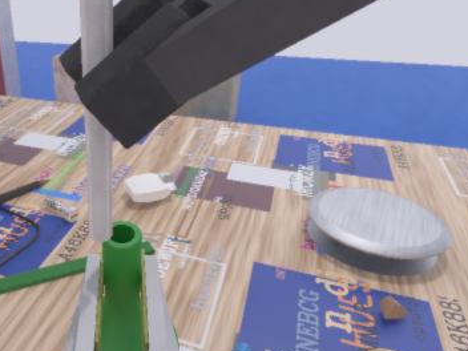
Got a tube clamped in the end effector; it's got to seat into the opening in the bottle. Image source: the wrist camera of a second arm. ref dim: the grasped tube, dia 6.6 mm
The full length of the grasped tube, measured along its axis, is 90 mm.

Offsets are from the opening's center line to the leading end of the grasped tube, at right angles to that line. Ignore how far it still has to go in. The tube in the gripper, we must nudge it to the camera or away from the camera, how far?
Away from the camera, 3.2 mm.

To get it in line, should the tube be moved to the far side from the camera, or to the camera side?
To the far side from the camera, 3.2 mm.

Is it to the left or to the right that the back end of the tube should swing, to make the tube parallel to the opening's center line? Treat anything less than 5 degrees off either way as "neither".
neither

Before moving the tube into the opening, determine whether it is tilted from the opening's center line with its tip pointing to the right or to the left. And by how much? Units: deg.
Left, 1 degree

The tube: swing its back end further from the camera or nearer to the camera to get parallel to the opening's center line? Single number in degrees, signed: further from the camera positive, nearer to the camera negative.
+1

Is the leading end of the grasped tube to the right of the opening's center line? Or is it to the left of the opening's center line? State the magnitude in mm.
Left, 6.2 mm

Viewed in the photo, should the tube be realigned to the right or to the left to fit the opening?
Right
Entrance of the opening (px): [121, 233]
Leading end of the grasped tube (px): [100, 233]
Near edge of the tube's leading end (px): [100, 241]
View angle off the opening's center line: 46 degrees
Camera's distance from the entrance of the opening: 13.1 cm
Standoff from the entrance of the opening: 3.3 mm
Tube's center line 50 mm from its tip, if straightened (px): [92, 68]
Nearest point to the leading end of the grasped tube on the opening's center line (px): [121, 225]
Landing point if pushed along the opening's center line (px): [101, 241]
